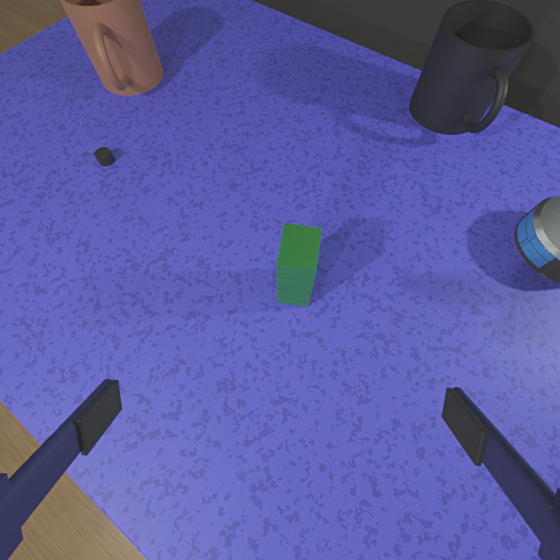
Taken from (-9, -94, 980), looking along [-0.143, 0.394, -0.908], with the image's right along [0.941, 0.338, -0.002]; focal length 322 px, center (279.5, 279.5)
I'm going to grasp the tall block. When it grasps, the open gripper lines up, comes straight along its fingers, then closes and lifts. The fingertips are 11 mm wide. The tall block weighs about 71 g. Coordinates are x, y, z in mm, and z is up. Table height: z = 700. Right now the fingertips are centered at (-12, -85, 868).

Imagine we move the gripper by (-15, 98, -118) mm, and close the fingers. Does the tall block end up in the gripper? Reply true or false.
true

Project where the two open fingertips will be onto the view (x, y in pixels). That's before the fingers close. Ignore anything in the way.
(238, 278) and (372, 281)

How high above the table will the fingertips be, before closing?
49 mm
